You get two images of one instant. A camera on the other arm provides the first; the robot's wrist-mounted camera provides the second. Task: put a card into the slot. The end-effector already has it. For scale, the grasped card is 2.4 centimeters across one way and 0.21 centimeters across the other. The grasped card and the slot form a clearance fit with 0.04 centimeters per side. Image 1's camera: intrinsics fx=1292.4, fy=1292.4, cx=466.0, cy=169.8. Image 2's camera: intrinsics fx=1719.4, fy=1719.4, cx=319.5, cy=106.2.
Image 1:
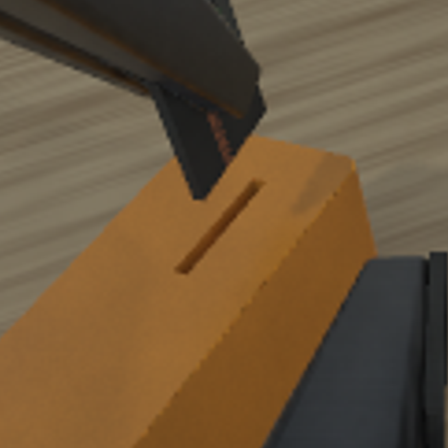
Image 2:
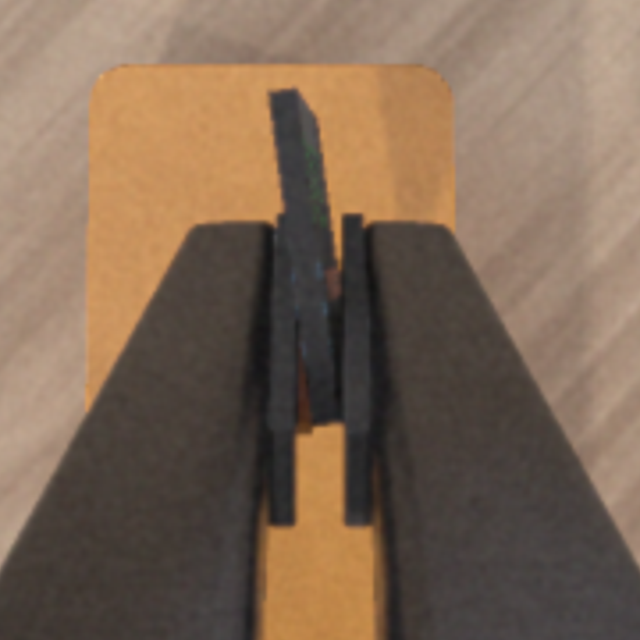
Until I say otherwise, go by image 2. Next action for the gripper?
Swing the card's rear end 3° to the right, pivoting on its leading end. Twist it 8° clockwise, as seen from its rear end. Move the card 2.6 mm to the left and 5.0 mm toward the bottom of the picture. Then guide it straight in.
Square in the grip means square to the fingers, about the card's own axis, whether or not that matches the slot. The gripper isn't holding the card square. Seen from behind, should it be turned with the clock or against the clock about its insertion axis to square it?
It should be turned with the clock.
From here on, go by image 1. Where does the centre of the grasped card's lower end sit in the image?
x=232, y=154
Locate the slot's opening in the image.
x=221, y=224
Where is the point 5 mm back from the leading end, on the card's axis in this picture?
x=223, y=131
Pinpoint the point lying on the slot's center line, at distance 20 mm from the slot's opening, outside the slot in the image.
x=190, y=134
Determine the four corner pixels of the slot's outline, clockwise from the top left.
x=253, y=178, x=267, y=181, x=186, y=275, x=173, y=271
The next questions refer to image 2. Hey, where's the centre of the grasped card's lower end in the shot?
x=324, y=253
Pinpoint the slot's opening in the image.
x=297, y=305
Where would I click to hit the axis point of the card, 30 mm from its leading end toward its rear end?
x=305, y=256
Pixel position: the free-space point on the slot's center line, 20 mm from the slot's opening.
x=294, y=312
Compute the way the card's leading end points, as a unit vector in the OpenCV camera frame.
[0.05, 0.08, 1.00]
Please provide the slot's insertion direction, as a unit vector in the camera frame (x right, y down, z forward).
[0.00, 0.08, 1.00]
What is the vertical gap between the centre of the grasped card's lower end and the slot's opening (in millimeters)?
12.5 mm
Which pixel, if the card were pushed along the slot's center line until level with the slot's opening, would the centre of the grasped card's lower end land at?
x=324, y=253
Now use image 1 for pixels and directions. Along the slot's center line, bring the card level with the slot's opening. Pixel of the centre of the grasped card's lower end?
x=249, y=209
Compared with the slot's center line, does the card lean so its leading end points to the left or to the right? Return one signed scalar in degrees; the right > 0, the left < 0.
2
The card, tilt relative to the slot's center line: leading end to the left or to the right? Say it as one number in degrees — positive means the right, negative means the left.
2
